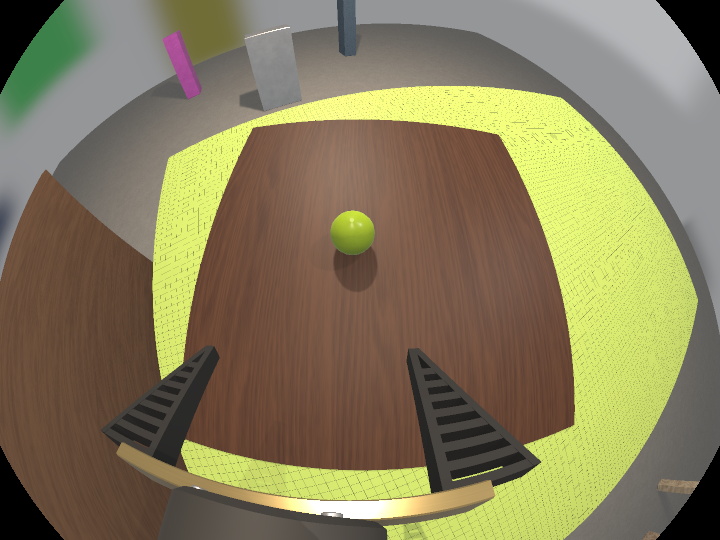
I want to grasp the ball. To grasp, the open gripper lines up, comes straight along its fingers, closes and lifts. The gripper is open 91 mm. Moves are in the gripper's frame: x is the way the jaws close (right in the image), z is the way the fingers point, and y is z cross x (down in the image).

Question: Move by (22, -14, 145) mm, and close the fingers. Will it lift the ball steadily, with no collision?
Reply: Yes.

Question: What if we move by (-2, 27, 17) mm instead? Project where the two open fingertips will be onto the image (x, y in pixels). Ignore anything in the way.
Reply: (241, 365) and (394, 367)

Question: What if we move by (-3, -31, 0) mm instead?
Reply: (188, 297) and (405, 296)

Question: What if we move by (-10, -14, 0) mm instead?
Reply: (191, 329) and (386, 333)

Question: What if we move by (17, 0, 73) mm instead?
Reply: (282, 280) and (412, 277)
